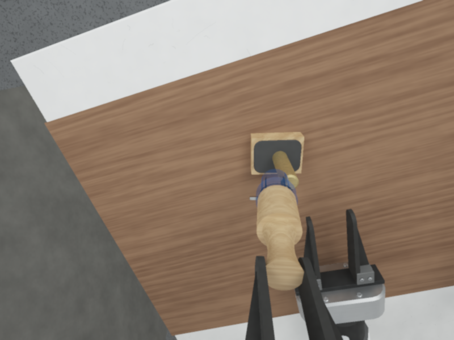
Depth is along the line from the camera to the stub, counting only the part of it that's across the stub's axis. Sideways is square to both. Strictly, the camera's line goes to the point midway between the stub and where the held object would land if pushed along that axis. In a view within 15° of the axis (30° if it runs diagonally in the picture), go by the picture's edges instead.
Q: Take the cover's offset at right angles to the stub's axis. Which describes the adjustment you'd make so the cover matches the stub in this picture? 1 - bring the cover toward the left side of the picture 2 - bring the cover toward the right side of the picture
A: 2
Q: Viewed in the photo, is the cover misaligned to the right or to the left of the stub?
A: Left
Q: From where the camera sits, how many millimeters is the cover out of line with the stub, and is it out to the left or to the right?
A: 11.2 mm, to the left
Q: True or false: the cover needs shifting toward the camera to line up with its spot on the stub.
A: False
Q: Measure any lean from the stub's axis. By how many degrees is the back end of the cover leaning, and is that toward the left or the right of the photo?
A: 5°, toward the left.
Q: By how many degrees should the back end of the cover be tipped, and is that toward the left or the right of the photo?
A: 5°, toward the right.
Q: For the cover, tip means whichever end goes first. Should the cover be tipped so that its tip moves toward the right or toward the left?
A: Its tip should move toward the left.
